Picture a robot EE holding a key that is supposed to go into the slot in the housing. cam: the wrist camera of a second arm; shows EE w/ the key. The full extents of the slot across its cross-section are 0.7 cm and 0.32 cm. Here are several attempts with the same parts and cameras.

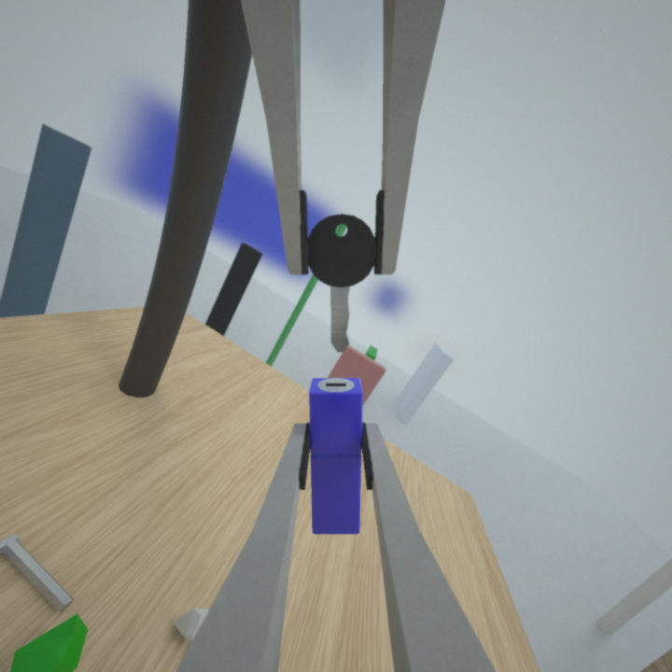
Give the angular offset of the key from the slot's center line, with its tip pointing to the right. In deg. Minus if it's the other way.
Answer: 0.0

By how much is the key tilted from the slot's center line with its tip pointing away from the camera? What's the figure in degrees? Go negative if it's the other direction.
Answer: 0.0

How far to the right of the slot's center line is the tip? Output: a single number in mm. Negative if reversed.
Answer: 2

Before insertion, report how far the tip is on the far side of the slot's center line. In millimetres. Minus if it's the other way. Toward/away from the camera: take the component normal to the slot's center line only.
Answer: 0
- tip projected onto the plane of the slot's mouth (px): (340, 384)

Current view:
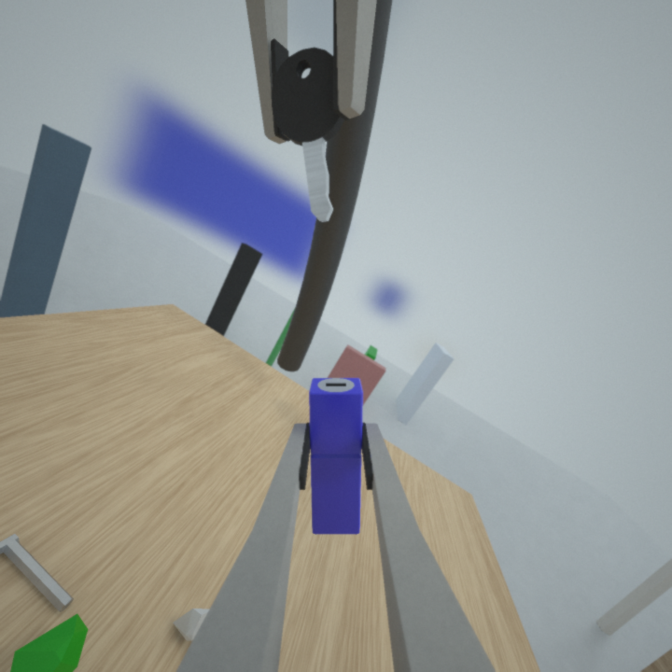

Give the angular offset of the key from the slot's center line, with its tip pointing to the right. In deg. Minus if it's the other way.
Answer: 6.9

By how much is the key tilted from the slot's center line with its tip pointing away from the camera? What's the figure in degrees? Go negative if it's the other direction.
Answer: -0.3

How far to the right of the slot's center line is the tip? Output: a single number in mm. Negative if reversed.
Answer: -4

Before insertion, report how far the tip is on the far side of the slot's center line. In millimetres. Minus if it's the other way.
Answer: 0
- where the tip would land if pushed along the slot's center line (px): (325, 384)

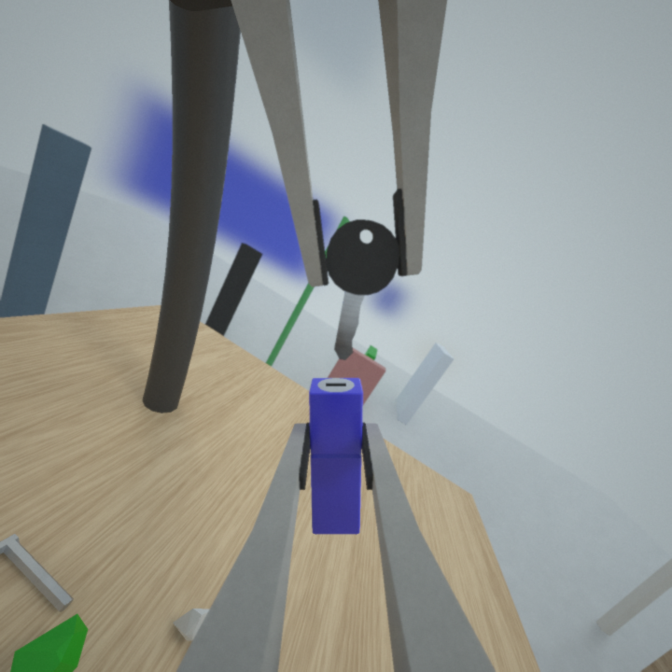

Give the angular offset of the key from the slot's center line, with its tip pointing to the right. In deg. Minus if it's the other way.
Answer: -10.4

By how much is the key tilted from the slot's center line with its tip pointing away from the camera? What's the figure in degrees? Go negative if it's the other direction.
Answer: 0.8

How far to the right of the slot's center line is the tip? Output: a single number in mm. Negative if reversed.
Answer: 2

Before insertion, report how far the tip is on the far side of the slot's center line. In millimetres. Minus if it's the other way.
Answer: -3
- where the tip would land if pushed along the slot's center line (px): (342, 388)

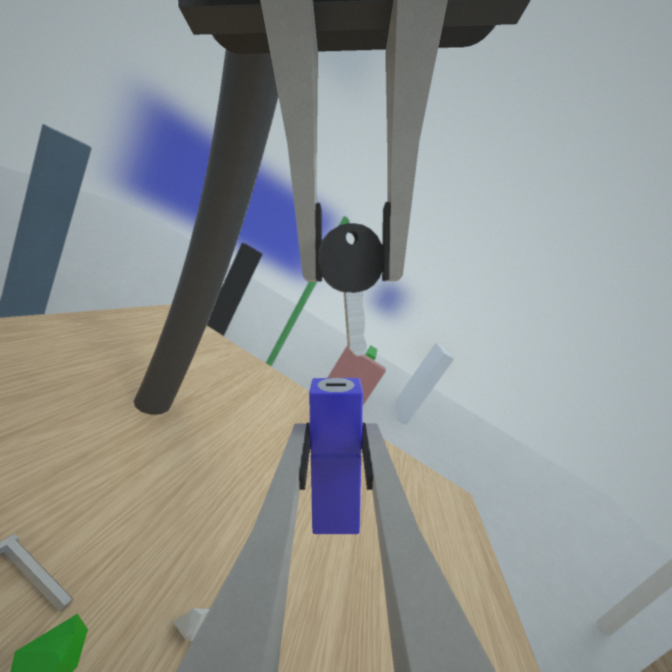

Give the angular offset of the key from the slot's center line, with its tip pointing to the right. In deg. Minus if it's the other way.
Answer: 4.8

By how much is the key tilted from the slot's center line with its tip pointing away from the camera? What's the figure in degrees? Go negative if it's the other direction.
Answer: -2.0

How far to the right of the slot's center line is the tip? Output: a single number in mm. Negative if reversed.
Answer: 8

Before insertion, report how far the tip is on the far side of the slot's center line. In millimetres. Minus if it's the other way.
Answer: 2
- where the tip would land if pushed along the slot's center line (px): (357, 382)

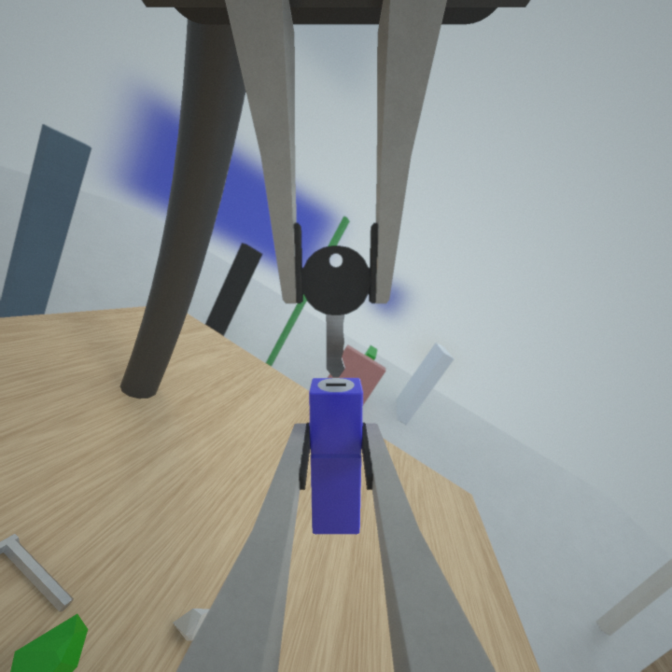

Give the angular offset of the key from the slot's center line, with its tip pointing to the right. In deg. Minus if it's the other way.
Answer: 0.0

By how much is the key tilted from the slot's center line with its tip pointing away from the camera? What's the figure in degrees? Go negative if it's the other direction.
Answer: 0.0

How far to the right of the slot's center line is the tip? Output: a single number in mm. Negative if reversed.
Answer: 0

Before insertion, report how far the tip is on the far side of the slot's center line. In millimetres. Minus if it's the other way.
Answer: 0
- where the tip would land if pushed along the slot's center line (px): (336, 384)

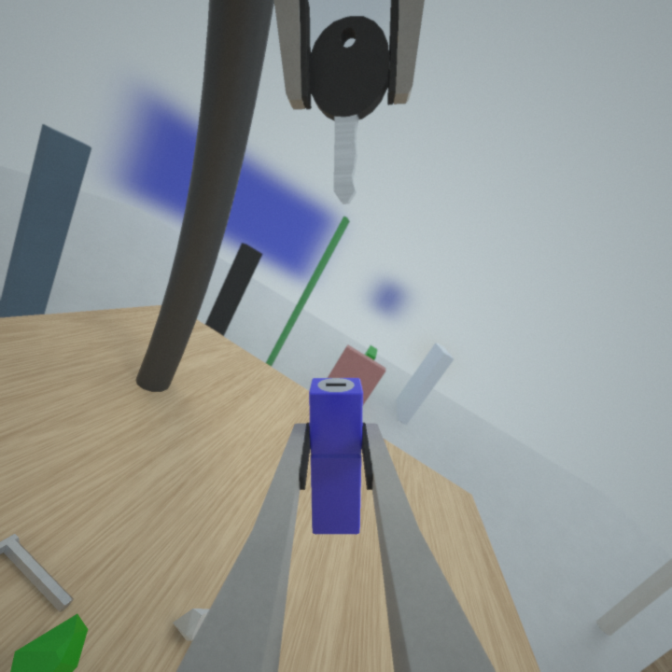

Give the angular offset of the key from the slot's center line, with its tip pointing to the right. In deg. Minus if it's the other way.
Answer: -1.2

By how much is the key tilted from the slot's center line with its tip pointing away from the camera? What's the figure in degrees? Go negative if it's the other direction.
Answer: 1.1

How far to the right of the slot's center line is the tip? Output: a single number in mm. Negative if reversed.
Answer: 3

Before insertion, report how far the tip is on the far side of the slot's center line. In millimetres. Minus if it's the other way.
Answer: -2
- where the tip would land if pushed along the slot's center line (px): (344, 387)

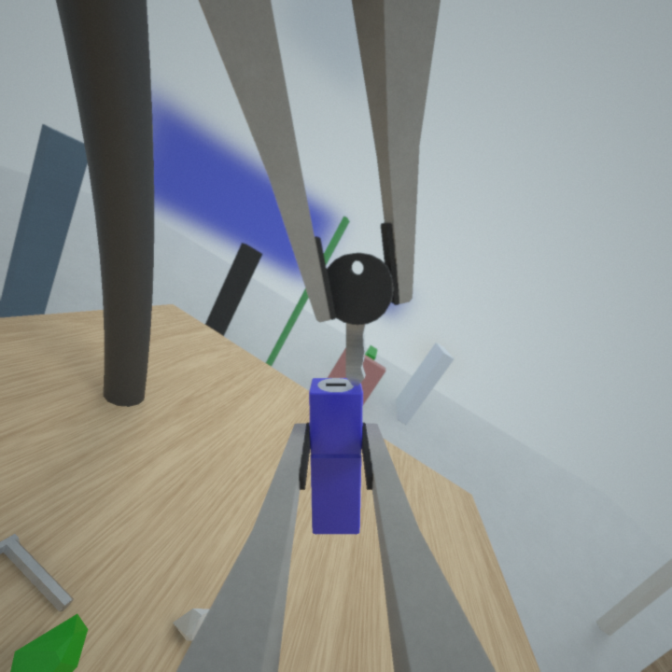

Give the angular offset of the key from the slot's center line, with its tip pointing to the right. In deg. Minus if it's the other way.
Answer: 0.3

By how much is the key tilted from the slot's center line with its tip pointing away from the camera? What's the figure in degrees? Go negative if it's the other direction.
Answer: 4.3

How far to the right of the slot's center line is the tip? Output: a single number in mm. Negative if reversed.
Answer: 7

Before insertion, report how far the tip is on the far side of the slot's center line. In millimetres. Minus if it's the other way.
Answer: -1
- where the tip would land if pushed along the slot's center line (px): (355, 386)

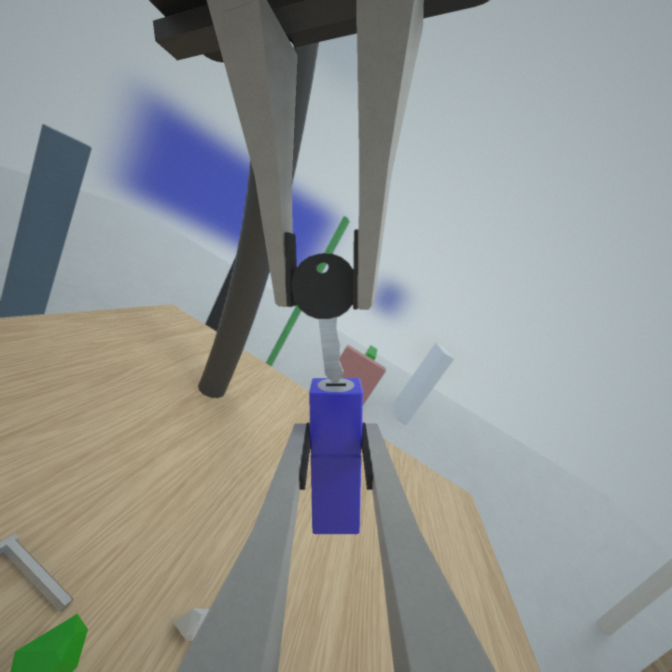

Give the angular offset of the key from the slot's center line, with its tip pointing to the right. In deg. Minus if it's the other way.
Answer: 6.6

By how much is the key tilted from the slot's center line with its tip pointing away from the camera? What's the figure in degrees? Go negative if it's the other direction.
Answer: -10.6

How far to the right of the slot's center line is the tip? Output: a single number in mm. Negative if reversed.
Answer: 0

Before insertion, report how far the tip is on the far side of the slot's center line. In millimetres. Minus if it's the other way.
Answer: -2
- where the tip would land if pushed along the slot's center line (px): (335, 386)
